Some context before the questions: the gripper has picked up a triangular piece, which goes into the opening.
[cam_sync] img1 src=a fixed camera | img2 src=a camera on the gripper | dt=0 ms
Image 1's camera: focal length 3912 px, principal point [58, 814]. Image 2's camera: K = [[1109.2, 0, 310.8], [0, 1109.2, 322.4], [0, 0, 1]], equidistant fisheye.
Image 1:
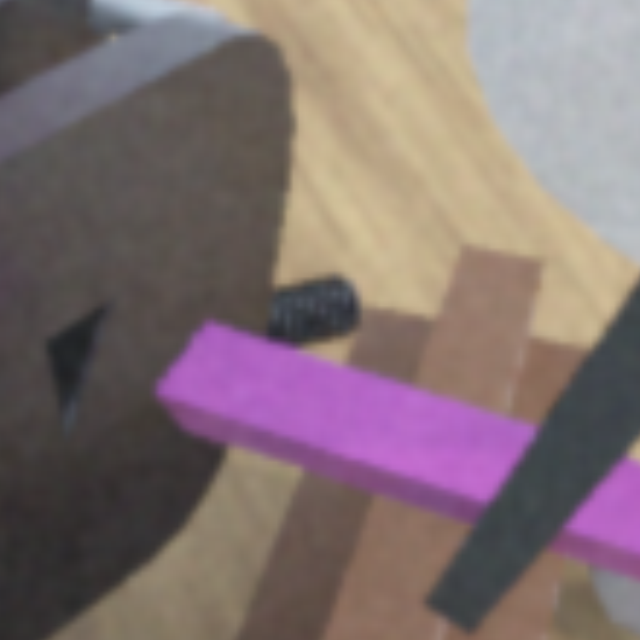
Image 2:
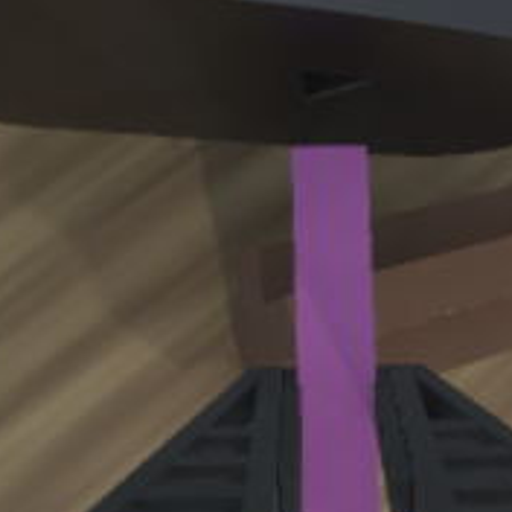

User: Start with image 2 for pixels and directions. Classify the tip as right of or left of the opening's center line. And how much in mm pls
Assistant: 0.5 mm right

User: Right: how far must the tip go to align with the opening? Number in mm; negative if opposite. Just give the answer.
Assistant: -0.5

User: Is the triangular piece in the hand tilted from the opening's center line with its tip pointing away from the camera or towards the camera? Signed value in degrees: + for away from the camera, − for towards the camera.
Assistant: 0

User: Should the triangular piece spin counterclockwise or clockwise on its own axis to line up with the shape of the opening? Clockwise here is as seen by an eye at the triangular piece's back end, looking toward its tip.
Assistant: clockwise

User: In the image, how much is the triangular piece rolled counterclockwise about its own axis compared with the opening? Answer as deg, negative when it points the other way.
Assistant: 21
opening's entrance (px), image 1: [76, 359]
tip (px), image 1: [179, 380]
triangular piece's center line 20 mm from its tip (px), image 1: [392, 450]
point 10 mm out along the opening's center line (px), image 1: [180, 392]
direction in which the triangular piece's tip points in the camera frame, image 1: [-0.88, -0.33, 0.35]
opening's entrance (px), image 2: [323, 84]
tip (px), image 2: [329, 150]
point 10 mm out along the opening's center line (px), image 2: [325, 154]
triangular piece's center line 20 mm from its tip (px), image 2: [333, 300]
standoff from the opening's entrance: 9.7 mm
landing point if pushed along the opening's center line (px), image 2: [326, 82]
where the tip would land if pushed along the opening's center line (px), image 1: [79, 348]
